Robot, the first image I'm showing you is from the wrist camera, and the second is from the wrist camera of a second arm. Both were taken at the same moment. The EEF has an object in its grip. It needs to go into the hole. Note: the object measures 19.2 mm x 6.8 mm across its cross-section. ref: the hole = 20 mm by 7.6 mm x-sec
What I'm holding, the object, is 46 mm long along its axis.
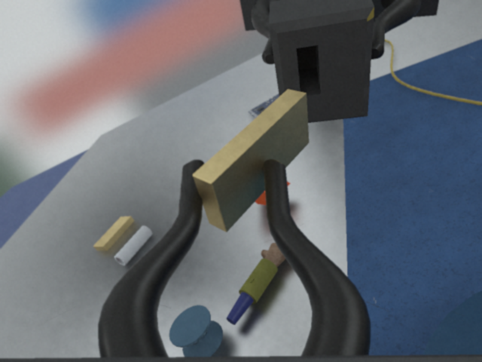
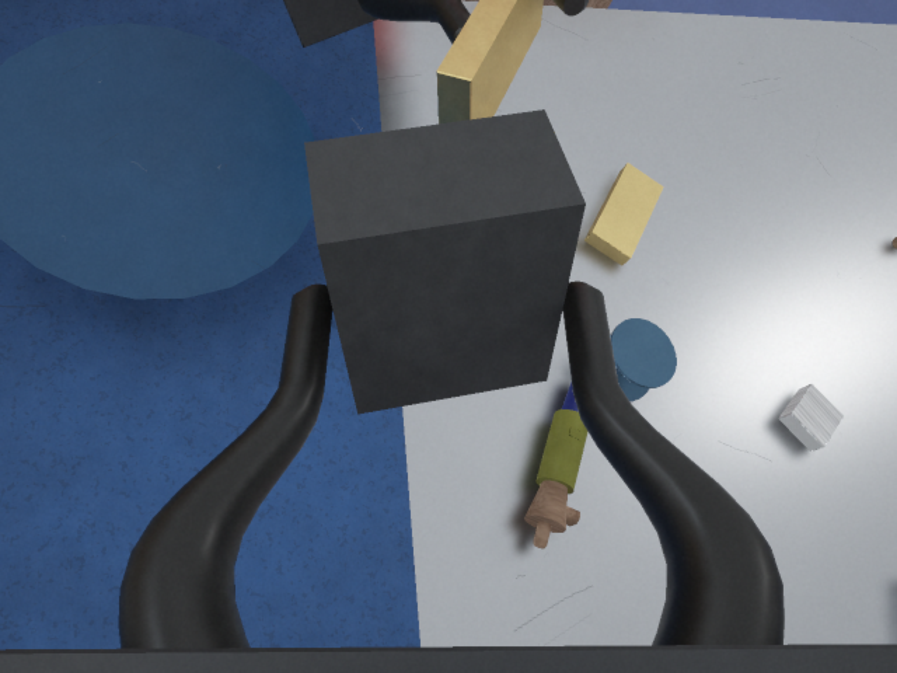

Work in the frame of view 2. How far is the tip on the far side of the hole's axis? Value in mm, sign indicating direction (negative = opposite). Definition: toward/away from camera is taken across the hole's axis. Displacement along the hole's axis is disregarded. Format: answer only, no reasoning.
2.6
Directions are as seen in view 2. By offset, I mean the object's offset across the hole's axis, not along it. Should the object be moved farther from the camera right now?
No
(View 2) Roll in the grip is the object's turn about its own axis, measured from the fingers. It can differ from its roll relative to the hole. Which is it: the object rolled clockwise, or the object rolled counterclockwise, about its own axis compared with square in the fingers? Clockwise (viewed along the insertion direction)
counterclockwise
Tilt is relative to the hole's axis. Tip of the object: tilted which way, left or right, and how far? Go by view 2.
33.0° to the left
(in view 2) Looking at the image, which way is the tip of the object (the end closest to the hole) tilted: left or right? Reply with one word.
left
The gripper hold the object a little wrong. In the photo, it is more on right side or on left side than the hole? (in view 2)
Right side
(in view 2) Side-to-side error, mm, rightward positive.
4.0 mm
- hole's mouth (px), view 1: (308, 72)
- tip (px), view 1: (299, 116)
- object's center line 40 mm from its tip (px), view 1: (223, 191)
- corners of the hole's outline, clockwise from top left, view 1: (296, 48), (318, 45), (320, 94), (300, 96)
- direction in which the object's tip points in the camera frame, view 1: [0.61, -0.62, 0.50]
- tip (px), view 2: (454, 118)
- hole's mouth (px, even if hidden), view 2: (457, 205)
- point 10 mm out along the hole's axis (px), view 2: (445, 165)
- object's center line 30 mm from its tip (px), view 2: (506, 25)
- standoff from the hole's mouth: 24.1 mm
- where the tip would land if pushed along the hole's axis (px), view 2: (483, 208)
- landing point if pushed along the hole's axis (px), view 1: (296, 77)
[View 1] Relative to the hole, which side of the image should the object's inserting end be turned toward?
Left
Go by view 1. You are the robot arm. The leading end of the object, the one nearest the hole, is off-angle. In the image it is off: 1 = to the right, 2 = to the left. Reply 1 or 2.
1
